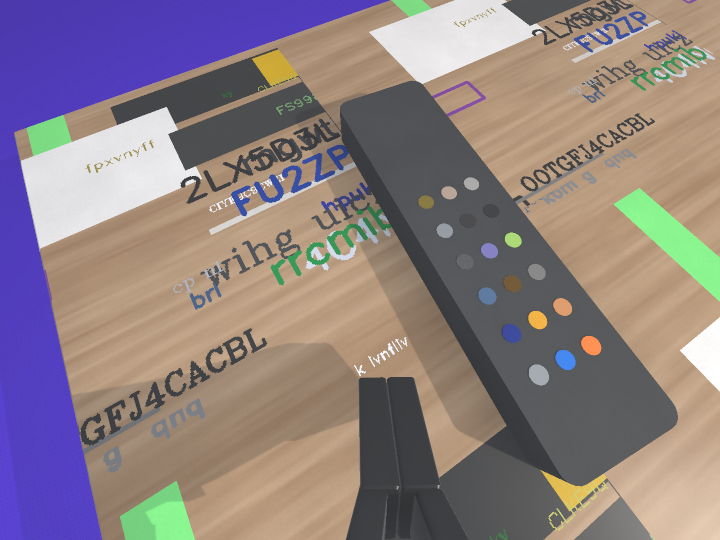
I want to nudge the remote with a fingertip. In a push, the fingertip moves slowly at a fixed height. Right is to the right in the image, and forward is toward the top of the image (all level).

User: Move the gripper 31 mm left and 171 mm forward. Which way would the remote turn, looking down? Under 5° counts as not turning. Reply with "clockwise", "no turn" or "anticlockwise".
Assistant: no turn
